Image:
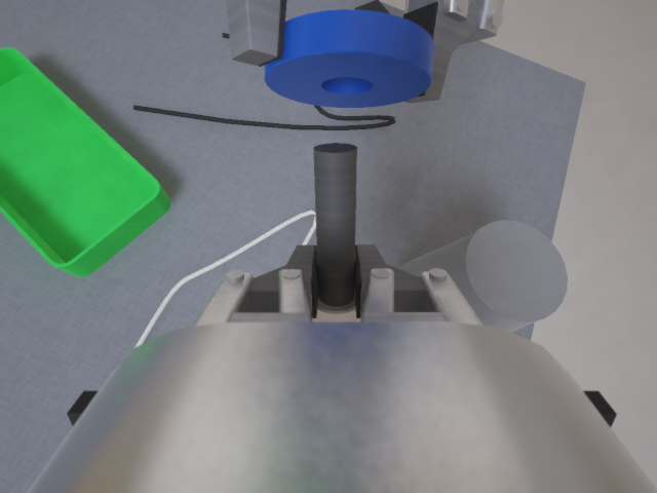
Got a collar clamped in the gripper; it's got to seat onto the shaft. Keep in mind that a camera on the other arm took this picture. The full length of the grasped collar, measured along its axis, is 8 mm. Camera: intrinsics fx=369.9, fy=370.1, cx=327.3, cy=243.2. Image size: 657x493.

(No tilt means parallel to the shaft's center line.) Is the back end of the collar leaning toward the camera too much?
No
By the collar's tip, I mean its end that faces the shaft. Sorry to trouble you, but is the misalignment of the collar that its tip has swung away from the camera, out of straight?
No
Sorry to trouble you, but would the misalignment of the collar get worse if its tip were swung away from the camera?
No
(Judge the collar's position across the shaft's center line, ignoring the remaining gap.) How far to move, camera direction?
5 mm toward the camera.
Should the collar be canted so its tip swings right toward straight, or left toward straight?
Right
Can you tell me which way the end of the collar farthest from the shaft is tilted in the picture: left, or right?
Right
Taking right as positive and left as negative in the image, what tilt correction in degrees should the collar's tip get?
2°
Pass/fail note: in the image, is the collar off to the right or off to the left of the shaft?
Off to the right
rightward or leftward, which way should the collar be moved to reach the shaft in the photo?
leftward
